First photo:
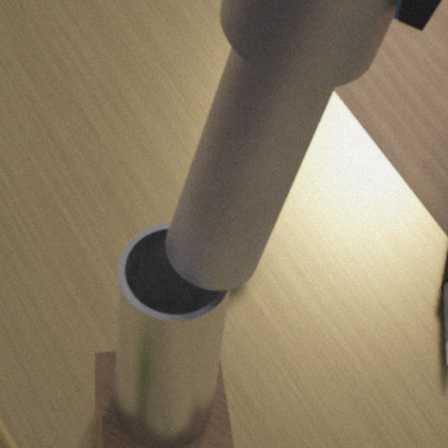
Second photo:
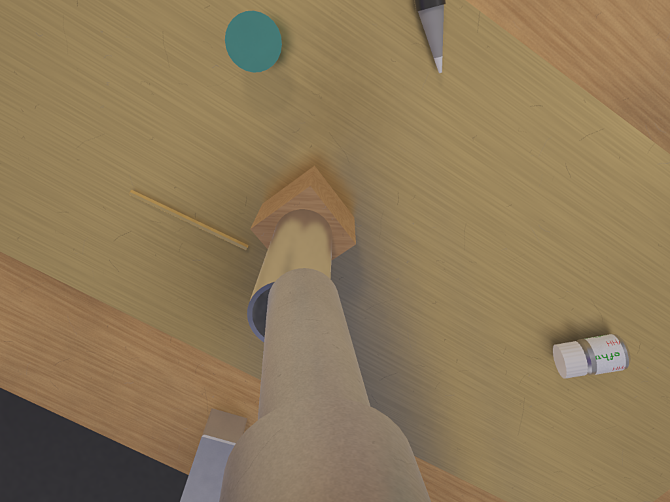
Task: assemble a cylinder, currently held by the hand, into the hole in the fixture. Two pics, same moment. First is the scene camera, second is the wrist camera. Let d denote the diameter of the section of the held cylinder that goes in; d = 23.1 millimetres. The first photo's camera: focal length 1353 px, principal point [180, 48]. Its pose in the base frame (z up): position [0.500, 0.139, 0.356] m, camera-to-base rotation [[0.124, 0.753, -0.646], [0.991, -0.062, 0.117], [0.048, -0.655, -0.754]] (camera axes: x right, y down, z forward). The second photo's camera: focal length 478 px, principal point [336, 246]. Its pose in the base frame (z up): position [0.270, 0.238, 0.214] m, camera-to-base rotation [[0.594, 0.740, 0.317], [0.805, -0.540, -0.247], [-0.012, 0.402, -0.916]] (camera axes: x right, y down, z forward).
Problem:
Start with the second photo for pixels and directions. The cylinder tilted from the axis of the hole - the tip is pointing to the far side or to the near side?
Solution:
far side
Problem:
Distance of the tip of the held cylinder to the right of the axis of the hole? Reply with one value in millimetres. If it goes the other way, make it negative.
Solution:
4.3
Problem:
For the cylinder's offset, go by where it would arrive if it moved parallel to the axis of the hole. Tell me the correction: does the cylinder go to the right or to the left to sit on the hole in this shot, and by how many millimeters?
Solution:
To the left, 4.3 millimeters
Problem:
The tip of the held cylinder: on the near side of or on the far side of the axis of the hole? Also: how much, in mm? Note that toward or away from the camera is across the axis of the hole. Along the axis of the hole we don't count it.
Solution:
near side, 8.6 mm
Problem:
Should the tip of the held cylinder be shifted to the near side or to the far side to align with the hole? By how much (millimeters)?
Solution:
far side, 8.6 mm
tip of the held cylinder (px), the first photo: [212, 250]
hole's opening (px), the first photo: [174, 270]
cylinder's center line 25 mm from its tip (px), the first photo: [236, 187]
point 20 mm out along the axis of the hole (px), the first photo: [178, 224]
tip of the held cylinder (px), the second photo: [303, 301]
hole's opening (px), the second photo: [287, 316]
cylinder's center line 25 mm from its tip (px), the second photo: [307, 337]
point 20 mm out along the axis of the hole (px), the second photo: [280, 352]
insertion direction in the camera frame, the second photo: [0.01, -0.40, 0.92]
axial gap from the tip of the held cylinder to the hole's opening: 3.3 mm
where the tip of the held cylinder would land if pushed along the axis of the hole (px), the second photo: [304, 296]
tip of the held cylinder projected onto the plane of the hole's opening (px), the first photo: [211, 257]
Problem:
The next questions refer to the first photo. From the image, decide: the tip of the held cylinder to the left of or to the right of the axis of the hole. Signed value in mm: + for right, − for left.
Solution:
8.4
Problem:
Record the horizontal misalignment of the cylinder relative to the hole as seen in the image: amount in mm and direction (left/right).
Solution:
8.4 mm right
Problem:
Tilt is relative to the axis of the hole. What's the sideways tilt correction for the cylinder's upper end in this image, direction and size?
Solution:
Left, 9°
